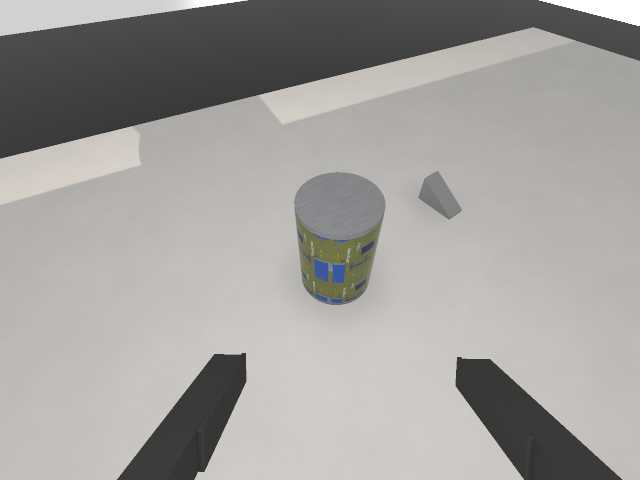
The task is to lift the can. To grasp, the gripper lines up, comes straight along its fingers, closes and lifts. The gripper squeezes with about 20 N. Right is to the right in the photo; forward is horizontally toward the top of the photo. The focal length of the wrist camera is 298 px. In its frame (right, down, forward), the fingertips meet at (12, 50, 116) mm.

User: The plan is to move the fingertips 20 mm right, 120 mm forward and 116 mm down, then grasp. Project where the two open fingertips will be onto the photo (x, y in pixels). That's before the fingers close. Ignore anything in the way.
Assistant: (312, 271) and (398, 272)

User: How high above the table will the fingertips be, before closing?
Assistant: 40 mm

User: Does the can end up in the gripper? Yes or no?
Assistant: No
